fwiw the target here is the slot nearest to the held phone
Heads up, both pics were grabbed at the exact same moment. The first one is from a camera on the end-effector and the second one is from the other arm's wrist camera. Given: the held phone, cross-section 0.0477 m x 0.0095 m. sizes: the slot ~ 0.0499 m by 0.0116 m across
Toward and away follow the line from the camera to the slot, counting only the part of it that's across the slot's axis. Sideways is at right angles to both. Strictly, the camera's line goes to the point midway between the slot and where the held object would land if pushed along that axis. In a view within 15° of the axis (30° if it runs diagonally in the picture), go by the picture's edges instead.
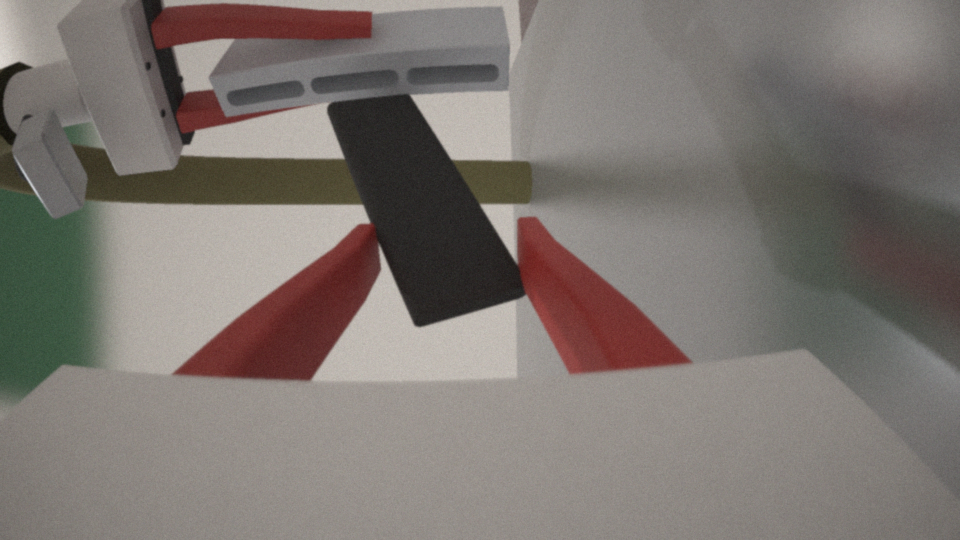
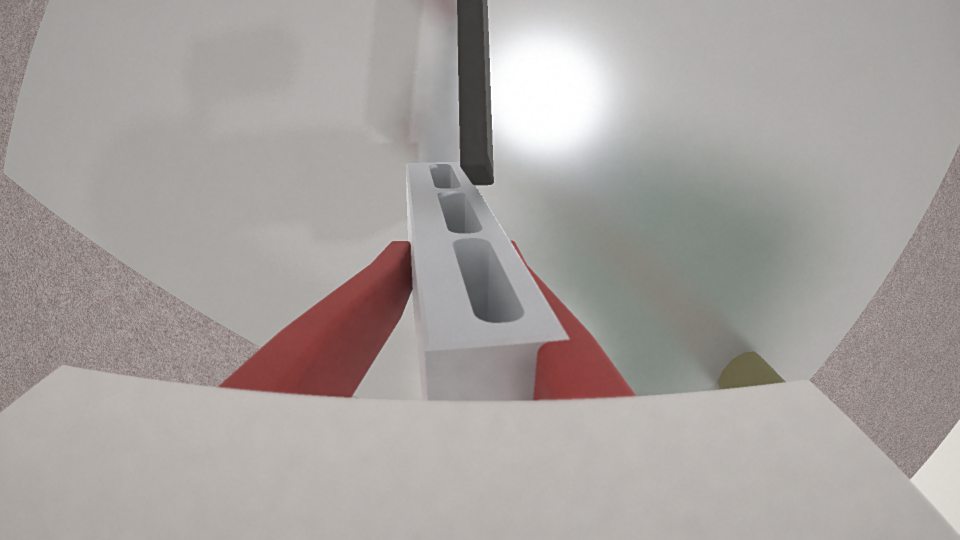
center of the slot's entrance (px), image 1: [353, 81]
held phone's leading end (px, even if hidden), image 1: [369, 104]
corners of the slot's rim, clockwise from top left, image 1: [308, 78], [397, 68], [399, 86], [313, 95]
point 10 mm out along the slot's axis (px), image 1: [350, 92]
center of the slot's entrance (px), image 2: [457, 209]
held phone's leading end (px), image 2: [478, 177]
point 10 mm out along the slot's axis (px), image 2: [457, 183]
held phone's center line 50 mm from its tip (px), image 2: [475, 56]
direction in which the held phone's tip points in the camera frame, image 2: [0.03, 1.00, 0.04]
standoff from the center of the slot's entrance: 9.9 mm
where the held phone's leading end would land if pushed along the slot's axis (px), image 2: [478, 201]
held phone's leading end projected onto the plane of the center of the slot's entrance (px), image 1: [372, 93]
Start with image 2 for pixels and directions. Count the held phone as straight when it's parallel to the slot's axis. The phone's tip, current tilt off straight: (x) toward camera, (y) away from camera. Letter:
x
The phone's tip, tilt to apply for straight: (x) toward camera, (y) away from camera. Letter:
y
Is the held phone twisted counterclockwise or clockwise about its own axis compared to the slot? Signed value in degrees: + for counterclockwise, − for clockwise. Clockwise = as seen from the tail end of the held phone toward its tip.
-14
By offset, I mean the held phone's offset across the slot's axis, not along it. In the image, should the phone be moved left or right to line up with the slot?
Left
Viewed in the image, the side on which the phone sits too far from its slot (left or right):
Right
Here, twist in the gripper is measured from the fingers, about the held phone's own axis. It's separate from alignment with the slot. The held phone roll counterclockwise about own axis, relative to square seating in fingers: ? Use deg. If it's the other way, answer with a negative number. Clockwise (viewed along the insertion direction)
-15
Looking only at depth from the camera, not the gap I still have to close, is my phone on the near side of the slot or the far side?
It's on the far side.
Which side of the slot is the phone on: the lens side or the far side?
the far side
